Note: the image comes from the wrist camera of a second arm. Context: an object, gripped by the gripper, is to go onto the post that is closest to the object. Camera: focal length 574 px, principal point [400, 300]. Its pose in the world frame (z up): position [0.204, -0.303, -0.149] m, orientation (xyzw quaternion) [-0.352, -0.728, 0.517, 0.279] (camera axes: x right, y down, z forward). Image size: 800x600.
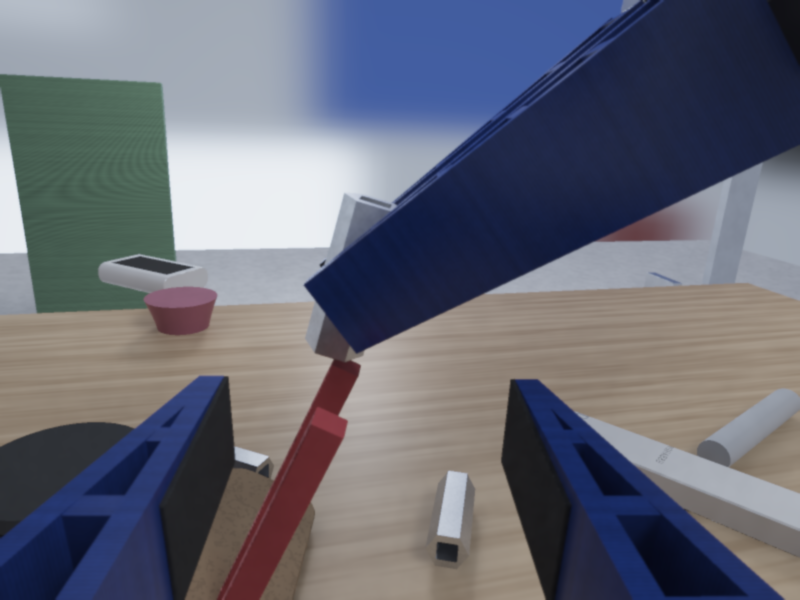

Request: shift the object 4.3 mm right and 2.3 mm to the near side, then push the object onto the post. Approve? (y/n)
No. Tilt the object's tail end 9° right, pivoting on its leading end. Then make that move, and push it straight on.
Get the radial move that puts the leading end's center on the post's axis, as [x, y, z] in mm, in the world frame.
[-0.1, 4.6, -1.6]
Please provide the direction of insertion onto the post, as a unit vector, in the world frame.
[0.23, -0.33, -0.92]
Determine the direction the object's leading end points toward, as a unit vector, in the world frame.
[0.15, -0.19, -0.97]
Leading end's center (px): [333, 348]
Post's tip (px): [347, 364]
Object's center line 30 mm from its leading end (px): [370, 221]
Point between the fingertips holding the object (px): [338, 303]
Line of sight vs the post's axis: 65°
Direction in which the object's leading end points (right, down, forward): [-0.29, 0.91, 0.29]
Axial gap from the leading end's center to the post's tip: 1.1 mm
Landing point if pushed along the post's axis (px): [331, 352]
